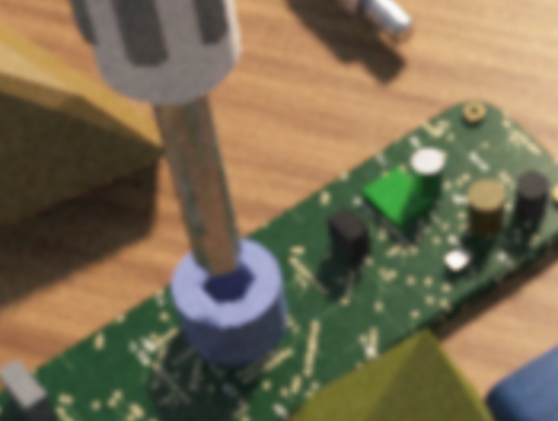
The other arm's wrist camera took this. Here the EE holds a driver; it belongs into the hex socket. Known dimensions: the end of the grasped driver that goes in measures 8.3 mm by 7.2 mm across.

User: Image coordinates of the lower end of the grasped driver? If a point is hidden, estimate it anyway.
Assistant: (219, 259)

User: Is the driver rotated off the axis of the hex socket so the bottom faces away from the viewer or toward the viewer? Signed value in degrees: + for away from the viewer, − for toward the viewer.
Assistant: -1

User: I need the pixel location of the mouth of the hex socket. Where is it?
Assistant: (226, 281)

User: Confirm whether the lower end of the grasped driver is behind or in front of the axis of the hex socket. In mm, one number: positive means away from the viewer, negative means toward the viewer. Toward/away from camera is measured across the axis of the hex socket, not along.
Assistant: -1

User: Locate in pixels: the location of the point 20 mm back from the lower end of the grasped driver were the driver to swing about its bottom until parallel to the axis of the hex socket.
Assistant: (197, 170)

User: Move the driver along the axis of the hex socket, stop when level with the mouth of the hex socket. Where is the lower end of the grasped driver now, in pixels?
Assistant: (226, 287)

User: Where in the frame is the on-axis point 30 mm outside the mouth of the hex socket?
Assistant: (193, 150)

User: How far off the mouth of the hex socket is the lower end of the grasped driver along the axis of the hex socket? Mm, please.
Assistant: 7 mm

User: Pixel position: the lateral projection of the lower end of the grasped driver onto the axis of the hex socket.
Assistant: (218, 252)

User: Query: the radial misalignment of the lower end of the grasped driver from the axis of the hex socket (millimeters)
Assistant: 1
